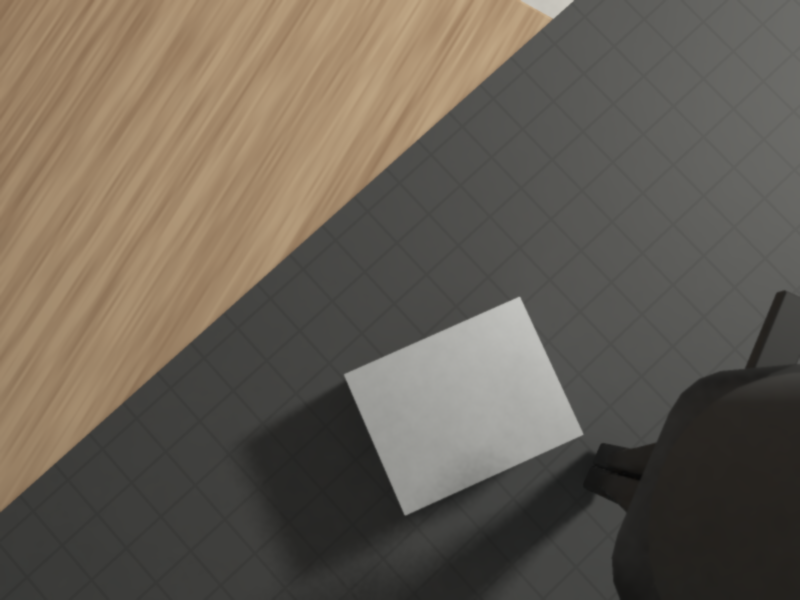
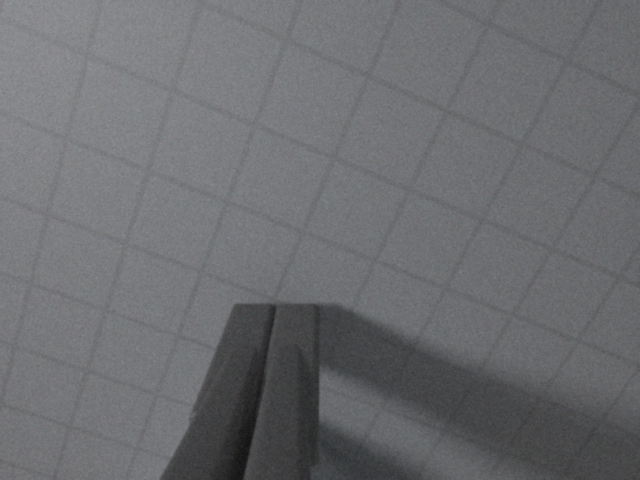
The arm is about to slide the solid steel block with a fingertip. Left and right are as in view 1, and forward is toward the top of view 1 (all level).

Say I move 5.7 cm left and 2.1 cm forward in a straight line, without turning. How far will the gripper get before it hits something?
About 1.5 cm
